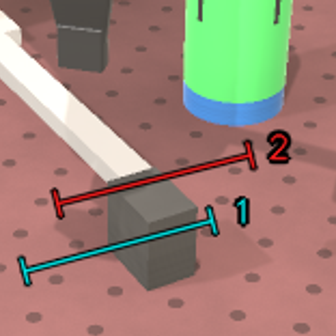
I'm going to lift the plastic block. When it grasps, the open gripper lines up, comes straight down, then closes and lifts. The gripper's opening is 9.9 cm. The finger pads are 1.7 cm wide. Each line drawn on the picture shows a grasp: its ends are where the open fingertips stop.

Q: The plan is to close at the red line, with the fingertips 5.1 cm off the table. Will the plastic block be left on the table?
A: Yes
